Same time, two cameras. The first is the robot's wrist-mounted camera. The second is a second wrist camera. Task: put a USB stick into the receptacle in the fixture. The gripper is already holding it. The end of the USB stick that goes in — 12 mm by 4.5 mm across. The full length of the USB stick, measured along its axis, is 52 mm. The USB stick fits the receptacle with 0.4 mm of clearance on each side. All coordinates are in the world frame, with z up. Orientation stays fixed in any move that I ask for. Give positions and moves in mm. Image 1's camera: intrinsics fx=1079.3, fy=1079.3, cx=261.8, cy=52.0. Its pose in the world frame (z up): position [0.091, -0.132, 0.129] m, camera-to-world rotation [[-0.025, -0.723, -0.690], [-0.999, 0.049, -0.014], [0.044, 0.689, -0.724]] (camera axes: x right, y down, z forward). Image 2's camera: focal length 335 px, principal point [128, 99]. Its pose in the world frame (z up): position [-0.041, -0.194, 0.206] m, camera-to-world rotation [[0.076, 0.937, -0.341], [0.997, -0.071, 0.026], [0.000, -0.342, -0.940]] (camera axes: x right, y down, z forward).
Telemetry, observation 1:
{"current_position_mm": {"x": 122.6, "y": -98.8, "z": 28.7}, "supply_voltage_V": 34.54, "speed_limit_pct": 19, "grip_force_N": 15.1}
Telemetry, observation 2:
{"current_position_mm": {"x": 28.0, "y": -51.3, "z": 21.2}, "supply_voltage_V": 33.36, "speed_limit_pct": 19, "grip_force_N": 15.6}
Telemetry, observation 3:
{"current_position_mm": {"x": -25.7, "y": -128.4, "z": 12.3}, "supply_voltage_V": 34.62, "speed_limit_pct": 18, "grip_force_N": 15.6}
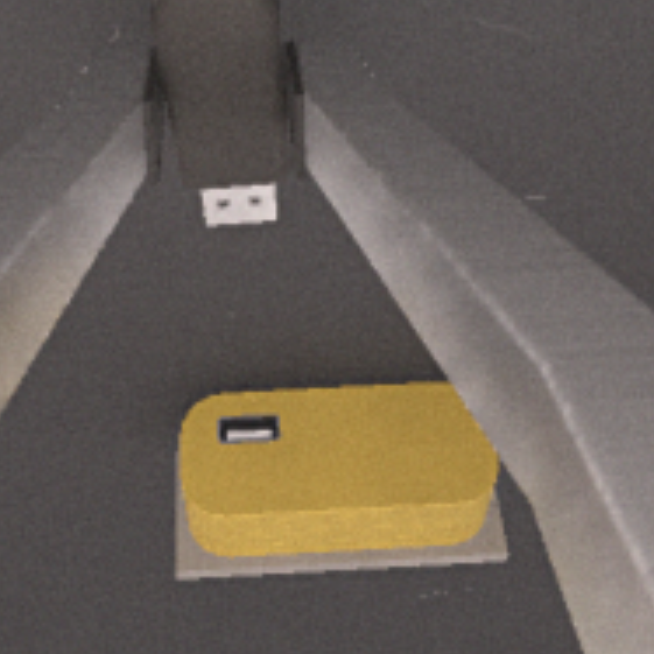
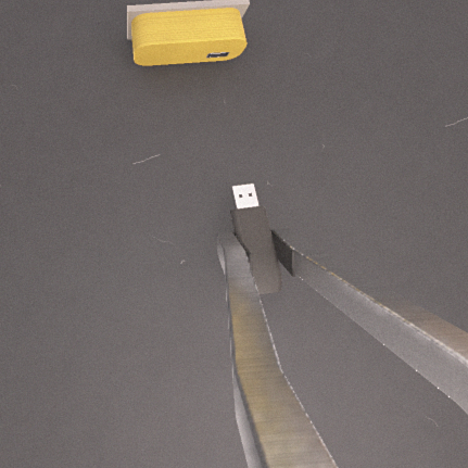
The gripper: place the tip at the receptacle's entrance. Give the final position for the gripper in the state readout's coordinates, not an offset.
{"x": -108.4, "y": -127.0, "z": 8.9}
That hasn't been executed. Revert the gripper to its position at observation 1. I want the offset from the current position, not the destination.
{"x": 148.3, "y": 29.6, "z": 16.4}
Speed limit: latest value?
18%
